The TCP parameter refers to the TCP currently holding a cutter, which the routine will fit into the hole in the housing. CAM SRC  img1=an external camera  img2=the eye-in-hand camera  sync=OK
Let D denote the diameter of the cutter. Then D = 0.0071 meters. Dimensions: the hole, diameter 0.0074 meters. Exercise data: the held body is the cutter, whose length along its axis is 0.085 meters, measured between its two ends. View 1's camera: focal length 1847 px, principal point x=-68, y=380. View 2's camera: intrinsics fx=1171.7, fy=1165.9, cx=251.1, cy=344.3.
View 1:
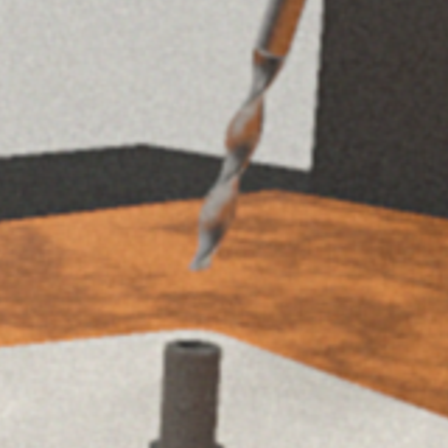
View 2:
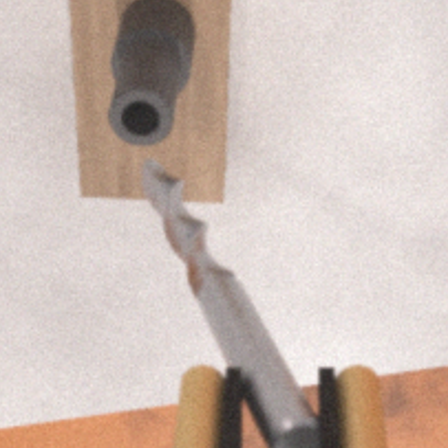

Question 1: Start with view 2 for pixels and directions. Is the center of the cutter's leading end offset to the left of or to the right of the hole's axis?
Right
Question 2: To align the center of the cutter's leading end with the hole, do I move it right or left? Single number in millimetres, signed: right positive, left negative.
-4.5
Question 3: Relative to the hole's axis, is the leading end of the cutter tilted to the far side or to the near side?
Far side
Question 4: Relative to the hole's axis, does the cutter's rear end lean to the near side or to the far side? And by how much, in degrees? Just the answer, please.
11° to the near side
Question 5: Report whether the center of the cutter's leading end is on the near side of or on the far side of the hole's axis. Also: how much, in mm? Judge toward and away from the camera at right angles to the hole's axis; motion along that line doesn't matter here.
0.4 mm to the far side
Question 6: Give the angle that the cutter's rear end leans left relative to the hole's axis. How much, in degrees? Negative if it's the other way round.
-14
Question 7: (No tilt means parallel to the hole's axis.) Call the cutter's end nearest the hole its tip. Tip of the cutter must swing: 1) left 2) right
2
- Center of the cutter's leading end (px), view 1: x=200, y=266
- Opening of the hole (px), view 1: x=193, y=345
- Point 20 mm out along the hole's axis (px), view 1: x=198, y=250
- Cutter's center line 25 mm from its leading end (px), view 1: x=236, y=155
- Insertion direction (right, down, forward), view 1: [-0.02, 0.97, 0.25]
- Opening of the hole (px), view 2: x=140, y=118
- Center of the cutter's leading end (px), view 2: x=156, y=173
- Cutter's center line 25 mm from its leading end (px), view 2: x=187, y=232
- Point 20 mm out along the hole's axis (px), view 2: x=130, y=173
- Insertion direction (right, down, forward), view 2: [0.02, -0.63, 0.77]
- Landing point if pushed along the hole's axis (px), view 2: x=164, y=125
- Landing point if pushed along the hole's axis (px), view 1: x=195, y=350
